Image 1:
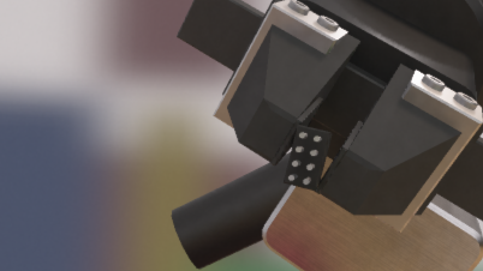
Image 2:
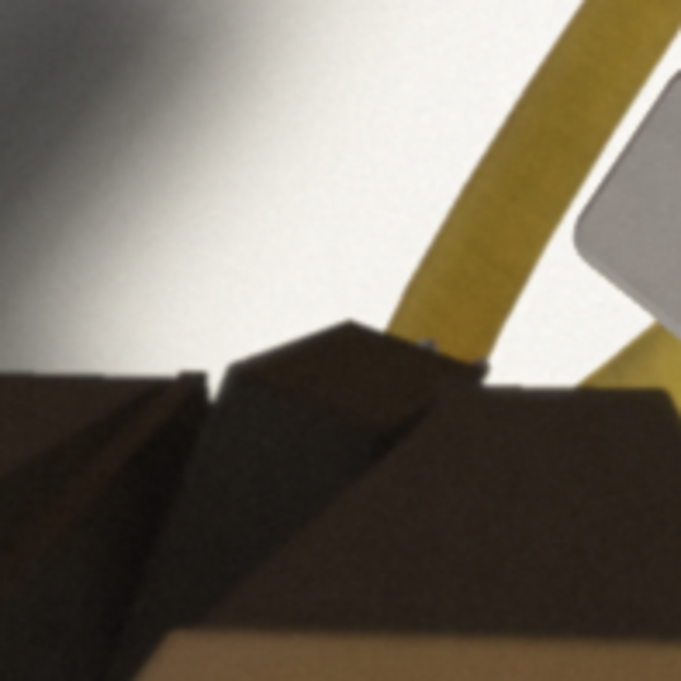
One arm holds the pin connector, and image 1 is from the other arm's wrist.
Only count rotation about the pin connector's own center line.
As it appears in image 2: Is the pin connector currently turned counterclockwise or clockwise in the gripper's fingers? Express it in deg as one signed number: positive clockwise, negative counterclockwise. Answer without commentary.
18
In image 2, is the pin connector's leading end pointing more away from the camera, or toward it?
away
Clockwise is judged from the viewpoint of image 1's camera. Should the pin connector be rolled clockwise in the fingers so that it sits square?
yes
